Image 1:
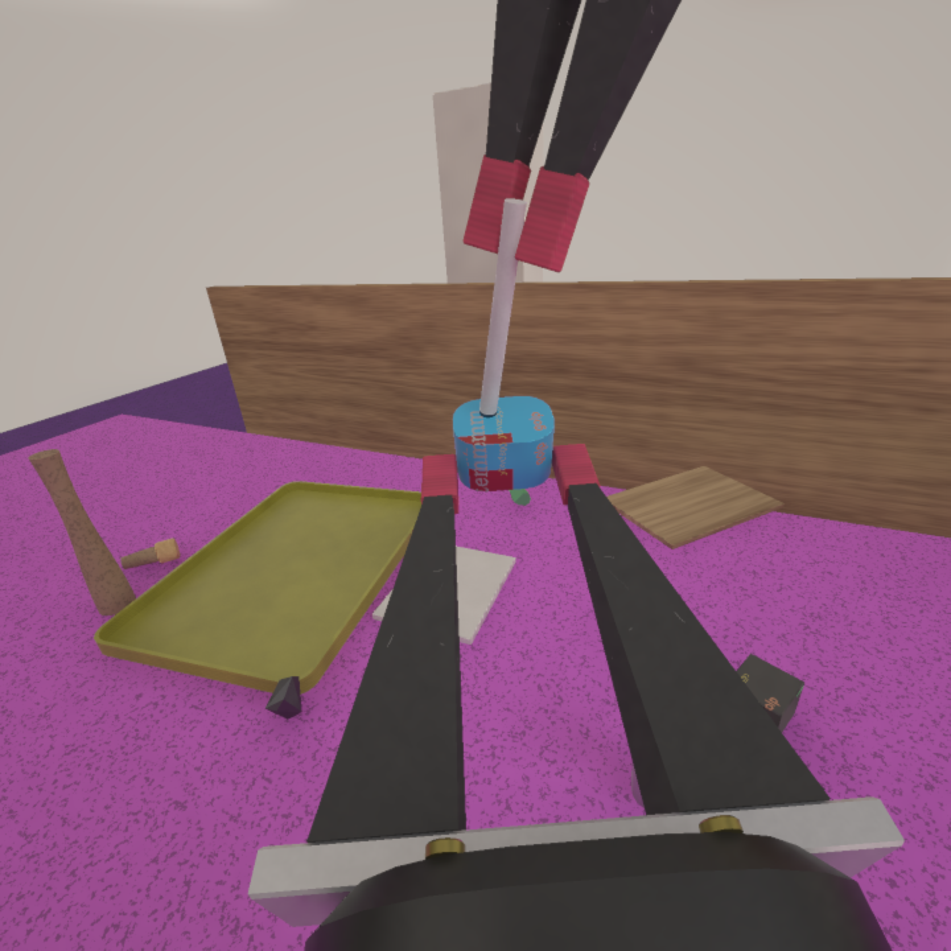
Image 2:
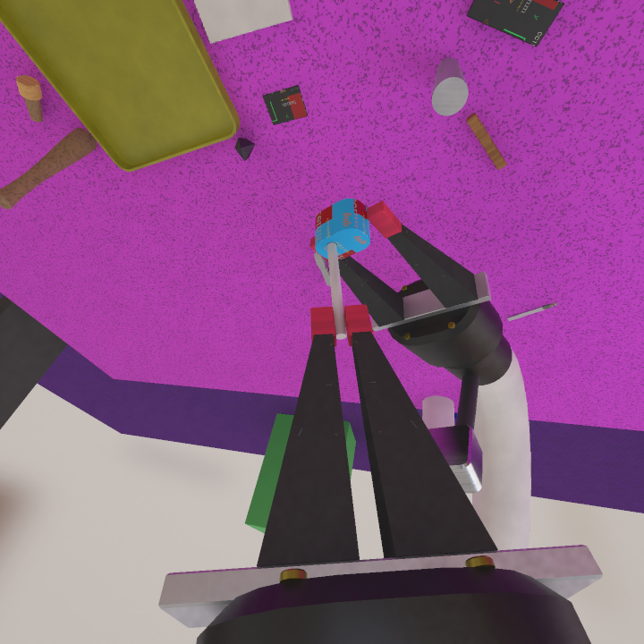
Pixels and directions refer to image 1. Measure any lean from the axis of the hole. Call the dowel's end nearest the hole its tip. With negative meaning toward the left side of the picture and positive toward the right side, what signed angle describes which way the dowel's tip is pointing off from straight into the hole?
-8.6°

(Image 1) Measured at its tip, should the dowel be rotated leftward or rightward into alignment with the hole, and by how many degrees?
Rightward, 8.6°

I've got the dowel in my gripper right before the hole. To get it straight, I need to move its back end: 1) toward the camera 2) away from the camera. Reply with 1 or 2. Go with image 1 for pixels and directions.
1

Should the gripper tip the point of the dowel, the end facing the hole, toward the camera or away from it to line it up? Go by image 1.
Away from it
